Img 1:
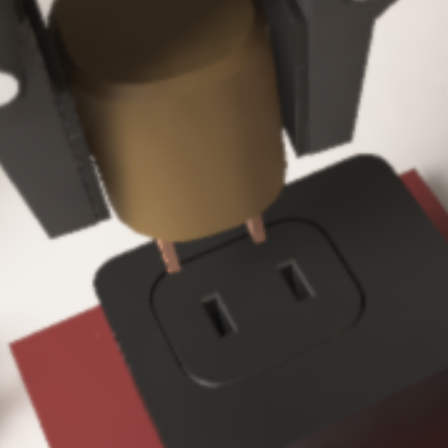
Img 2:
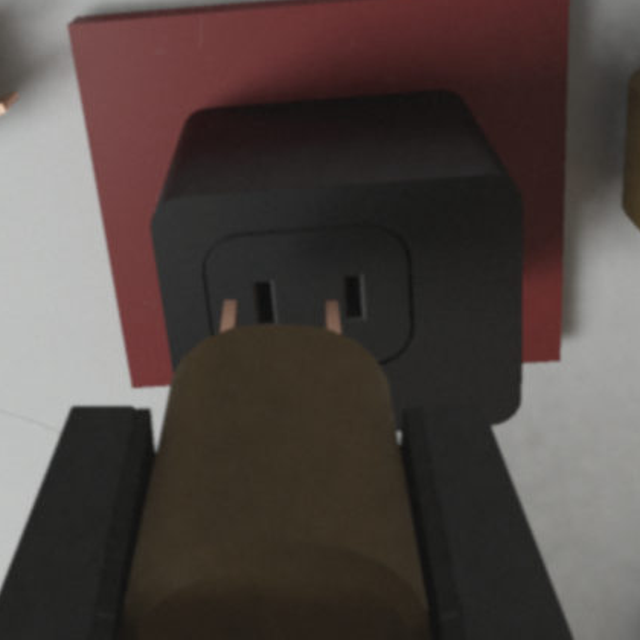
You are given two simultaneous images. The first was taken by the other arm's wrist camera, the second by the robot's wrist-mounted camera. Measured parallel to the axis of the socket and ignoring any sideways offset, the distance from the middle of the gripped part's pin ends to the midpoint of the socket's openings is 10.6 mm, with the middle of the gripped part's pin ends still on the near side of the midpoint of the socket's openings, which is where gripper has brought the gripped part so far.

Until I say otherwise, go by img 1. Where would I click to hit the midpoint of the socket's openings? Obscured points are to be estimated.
(257, 298)

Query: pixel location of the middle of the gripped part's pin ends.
(211, 241)

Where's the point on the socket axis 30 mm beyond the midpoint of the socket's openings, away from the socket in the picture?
(230, 167)

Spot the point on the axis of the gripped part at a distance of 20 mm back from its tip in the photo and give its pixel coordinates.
(188, 148)

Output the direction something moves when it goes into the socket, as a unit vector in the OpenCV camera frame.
[0.02, 0.57, 0.82]

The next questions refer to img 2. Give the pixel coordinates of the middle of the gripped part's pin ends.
(281, 319)

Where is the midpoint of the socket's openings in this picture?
(309, 301)

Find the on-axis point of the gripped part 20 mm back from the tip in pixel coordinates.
(279, 442)

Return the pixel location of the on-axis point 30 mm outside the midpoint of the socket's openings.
(316, 474)

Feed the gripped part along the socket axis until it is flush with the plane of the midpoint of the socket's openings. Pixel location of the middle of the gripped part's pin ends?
(281, 272)

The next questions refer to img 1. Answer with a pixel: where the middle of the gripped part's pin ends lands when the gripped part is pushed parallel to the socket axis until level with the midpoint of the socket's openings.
(222, 283)

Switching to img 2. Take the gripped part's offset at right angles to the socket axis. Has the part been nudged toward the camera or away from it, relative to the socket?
Toward it

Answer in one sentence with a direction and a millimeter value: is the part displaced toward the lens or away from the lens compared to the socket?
It is displaced 4.8 mm toward the lens.

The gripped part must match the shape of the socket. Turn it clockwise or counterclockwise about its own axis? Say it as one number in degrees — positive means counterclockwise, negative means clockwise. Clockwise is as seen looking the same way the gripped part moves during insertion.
5

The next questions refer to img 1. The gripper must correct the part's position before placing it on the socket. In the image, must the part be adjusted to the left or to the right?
To the right

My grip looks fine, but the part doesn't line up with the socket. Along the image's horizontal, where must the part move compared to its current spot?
To the right of it.
